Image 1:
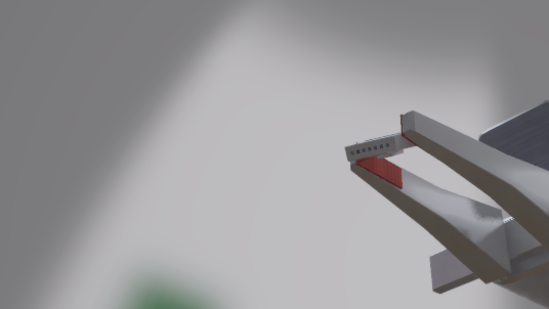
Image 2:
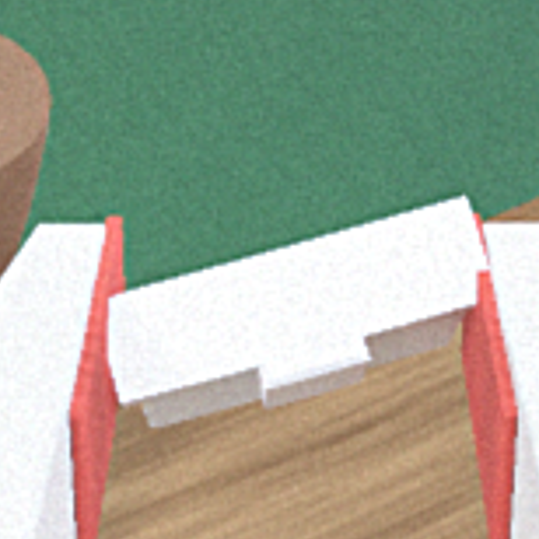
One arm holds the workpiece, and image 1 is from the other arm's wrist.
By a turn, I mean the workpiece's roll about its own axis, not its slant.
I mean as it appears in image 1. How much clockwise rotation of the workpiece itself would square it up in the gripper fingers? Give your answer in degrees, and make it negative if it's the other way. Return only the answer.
-16
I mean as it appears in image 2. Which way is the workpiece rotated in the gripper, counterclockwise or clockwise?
Counterclockwise
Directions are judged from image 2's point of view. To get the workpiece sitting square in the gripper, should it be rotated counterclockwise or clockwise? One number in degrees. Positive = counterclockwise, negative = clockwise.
-16
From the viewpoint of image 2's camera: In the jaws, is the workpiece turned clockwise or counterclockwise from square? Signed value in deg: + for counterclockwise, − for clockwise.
+16
